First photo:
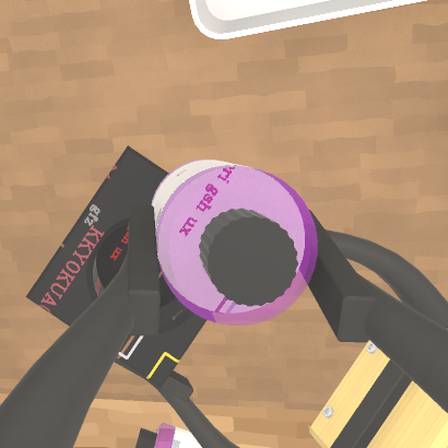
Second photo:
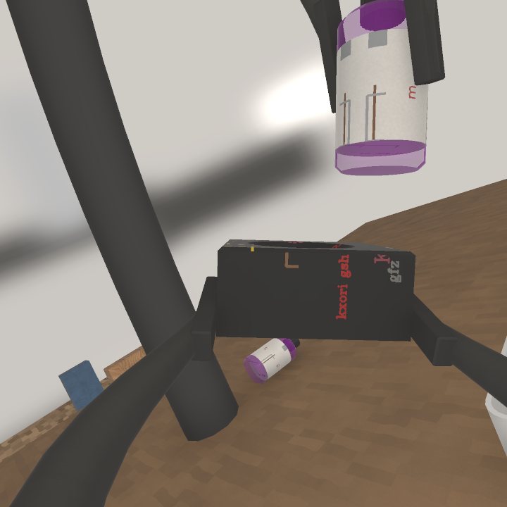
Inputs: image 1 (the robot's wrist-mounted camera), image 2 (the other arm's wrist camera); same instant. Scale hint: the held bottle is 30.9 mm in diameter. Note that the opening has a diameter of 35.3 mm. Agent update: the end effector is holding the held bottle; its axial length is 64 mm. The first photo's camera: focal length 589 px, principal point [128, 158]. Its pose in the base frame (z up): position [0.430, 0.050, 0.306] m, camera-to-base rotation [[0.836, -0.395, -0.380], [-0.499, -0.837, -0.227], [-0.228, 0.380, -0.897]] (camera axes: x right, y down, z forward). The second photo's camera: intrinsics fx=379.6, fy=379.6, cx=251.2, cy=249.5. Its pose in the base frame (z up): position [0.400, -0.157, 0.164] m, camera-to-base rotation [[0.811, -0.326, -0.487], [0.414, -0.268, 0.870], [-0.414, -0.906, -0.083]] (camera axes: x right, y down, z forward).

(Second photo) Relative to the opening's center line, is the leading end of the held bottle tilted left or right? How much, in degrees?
Right, 1°

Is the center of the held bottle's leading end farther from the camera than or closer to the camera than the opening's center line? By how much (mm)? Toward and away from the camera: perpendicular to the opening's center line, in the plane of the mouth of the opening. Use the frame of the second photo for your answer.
Farther, 6.3 mm

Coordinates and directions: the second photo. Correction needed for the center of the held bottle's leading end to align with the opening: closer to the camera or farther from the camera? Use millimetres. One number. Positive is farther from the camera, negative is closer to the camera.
-6.3

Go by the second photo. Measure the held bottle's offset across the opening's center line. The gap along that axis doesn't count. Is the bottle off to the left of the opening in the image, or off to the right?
It's off to the right.

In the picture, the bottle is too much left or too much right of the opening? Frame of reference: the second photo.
Too much right
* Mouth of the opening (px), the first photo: [146, 275]
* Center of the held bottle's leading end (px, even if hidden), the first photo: [205, 214]
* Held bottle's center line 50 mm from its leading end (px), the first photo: [237, 246]
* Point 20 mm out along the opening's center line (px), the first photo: [149, 289]
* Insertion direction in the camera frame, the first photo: [-0.01, -0.01, 1.00]
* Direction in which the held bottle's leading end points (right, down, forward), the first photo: [0.01, -0.03, 1.00]
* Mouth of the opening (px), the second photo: [300, 244]
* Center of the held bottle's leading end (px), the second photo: [378, 171]
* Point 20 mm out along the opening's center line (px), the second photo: [302, 189]
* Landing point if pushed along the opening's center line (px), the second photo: [374, 246]
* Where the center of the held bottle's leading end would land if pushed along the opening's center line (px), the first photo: [193, 205]

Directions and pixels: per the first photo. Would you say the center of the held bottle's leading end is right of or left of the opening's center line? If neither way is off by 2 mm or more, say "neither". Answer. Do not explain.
Right

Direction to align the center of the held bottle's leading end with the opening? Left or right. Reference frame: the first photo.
Left
